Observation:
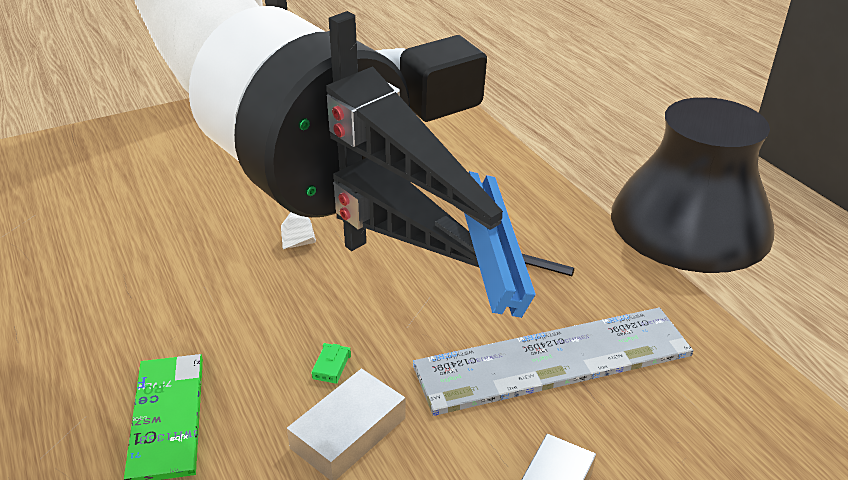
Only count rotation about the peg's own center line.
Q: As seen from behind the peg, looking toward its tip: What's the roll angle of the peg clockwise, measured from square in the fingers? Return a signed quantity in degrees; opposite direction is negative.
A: -20
